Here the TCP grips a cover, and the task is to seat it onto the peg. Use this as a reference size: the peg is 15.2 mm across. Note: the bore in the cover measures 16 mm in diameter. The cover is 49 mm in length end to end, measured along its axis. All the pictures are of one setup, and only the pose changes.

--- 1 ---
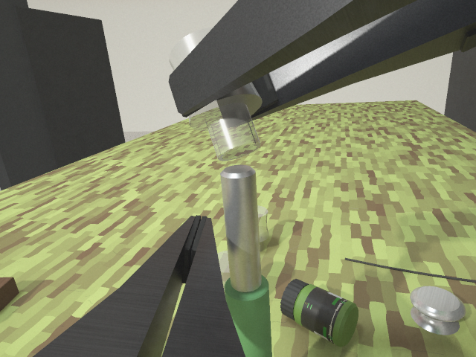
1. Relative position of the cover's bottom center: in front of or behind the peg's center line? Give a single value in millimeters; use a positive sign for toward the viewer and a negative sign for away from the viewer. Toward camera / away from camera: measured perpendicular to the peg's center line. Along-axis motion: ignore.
-2.6
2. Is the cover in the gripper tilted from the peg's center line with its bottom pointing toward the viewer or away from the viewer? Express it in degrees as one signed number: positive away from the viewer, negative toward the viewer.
-29
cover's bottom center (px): (239, 152)
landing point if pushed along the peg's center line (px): (240, 167)

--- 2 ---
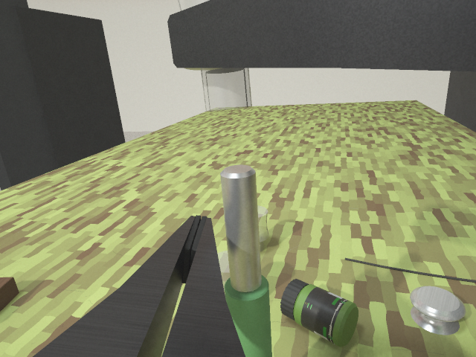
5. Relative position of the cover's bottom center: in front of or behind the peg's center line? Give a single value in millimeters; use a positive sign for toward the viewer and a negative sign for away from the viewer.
-5.1
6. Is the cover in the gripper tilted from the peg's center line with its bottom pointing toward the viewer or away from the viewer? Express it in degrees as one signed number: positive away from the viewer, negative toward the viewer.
-8
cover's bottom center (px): (228, 109)
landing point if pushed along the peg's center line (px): (233, 165)

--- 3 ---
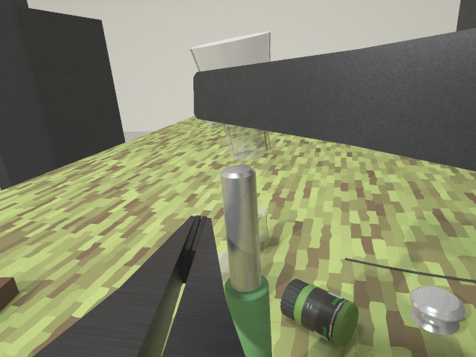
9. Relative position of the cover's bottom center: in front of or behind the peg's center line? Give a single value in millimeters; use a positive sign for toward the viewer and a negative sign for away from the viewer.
-15.1
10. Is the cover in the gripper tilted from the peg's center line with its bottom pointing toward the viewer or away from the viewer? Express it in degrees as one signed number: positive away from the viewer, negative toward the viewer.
6
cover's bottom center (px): (250, 152)
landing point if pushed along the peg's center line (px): (251, 158)

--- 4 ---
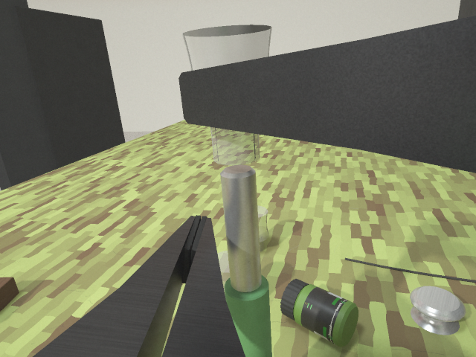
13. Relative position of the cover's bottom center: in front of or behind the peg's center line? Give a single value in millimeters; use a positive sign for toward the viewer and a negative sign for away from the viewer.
0.0
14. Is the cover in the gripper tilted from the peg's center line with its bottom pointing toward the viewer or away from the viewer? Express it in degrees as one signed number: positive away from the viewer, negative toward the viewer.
0
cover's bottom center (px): (236, 158)
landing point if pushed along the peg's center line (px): (237, 169)

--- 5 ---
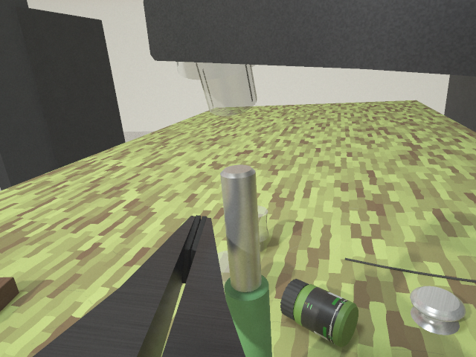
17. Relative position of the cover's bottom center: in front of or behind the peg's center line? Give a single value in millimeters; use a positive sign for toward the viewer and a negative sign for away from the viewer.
1.6
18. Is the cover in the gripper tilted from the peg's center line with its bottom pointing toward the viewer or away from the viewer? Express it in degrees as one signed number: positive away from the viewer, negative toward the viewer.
22
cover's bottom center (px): (232, 103)
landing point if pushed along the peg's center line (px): (237, 170)
